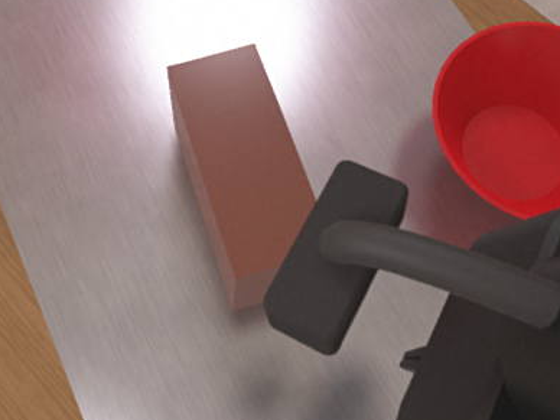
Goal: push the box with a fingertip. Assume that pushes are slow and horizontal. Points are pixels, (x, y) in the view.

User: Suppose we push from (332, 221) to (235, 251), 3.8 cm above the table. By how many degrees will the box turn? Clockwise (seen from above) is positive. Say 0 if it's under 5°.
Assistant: 33
